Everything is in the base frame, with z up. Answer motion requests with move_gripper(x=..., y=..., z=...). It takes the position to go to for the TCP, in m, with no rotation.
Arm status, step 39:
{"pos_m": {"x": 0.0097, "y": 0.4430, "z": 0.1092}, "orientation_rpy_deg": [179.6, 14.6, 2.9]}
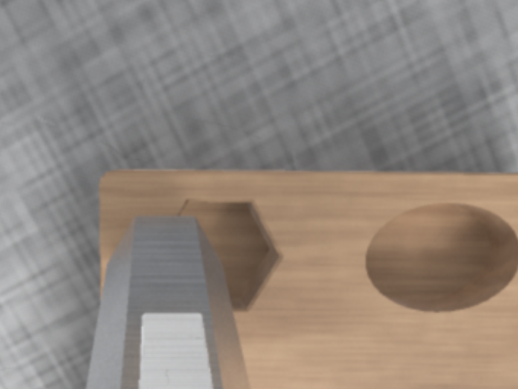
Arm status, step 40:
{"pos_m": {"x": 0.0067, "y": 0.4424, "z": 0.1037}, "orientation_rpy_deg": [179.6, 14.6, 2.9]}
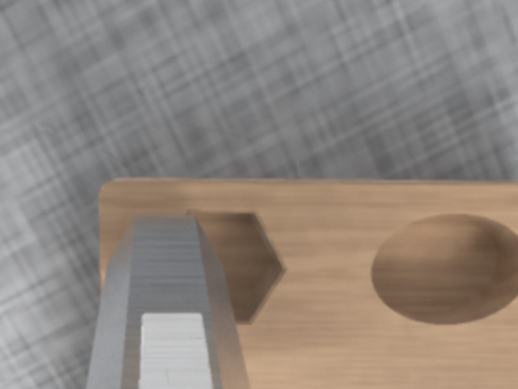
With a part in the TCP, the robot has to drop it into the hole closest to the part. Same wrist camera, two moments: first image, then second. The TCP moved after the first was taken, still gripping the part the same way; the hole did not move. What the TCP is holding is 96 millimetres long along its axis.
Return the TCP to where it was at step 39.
move_gripper(x=0.0097, y=0.4430, z=0.1092)

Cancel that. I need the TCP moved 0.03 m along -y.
move_gripper(x=0.0067, y=0.4124, z=0.1037)

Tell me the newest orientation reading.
[179.6, 14.6, 2.9]
